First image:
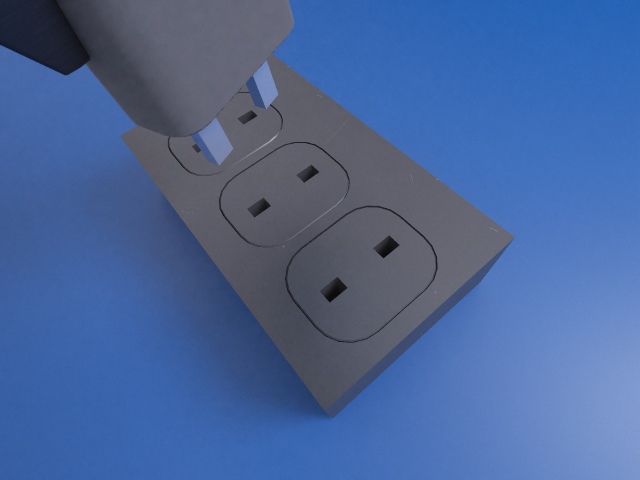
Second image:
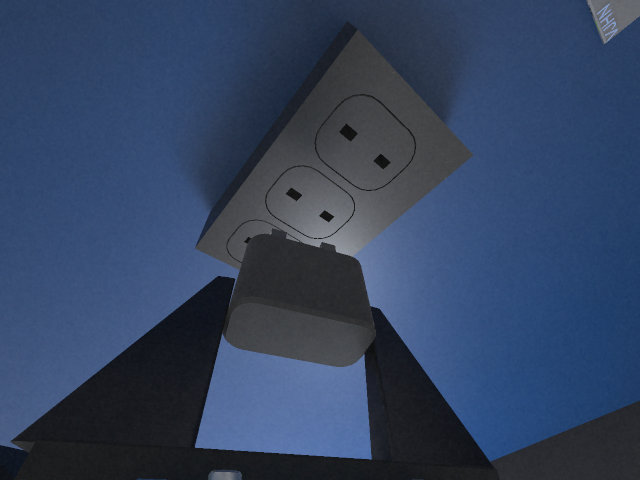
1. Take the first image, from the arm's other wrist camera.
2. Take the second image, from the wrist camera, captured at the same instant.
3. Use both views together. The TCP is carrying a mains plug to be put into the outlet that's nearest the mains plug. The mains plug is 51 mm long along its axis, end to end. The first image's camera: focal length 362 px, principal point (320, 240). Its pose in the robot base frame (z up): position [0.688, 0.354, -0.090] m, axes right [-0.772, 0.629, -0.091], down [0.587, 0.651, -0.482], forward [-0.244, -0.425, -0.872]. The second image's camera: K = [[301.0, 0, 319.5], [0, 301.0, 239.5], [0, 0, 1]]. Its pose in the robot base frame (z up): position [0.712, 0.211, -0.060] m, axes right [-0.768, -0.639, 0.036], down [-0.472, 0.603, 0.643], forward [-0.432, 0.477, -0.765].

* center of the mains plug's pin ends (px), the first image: (245, 127)
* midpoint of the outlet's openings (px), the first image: (283, 190)
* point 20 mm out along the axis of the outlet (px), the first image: (272, 151)
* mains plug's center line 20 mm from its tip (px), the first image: (213, 62)
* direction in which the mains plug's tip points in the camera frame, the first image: [0.19, 0.49, 0.85]
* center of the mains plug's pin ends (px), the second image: (303, 240)
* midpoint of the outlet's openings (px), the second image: (310, 205)
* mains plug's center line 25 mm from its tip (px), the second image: (301, 278)
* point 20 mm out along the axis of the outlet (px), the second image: (311, 229)
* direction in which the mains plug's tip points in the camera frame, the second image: [-0.03, -0.56, 0.83]
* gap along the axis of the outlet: 32.9 mm
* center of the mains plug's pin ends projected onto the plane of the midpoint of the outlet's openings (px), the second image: (303, 199)
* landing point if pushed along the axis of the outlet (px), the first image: (270, 197)
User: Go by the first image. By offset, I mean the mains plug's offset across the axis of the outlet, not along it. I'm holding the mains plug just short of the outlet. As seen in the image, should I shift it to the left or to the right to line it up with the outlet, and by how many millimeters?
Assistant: To the right, 5.4 mm
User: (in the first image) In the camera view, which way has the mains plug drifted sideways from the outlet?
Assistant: To the left
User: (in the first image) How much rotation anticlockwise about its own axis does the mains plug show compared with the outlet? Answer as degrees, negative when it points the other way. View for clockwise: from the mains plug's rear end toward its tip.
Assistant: 20
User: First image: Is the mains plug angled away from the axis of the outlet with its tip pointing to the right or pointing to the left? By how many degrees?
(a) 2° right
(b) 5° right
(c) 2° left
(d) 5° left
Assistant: b
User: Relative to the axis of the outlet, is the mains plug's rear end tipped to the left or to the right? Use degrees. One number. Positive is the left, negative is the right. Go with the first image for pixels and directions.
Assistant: 5
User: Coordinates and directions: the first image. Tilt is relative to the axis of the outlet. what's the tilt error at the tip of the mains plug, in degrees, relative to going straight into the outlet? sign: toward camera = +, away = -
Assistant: +3°
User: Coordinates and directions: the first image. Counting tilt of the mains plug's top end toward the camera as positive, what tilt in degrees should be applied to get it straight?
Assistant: 3°
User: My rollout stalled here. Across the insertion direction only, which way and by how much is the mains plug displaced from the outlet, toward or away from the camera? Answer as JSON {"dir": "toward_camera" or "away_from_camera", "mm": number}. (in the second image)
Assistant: {"dir": "toward_camera", "mm": 4.0}
